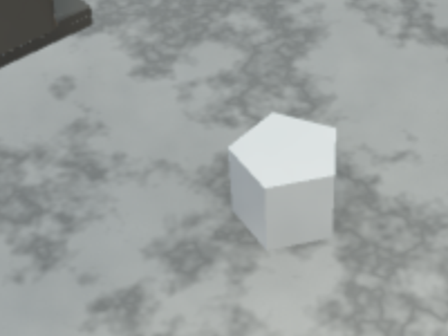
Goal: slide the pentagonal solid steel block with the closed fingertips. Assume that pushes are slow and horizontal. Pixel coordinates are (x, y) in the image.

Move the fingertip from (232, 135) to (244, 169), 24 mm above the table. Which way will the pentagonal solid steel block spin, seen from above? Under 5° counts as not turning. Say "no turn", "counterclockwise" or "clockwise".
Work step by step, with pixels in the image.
In the image, it goes mostly down.
The center of mass is at (287, 181). Projected to the push's height, it's at (287, 173).
The push's line passes left of the center of mass.
Pushing down, left of the center of mass, turns it counterclockwise.
Answer: counterclockwise
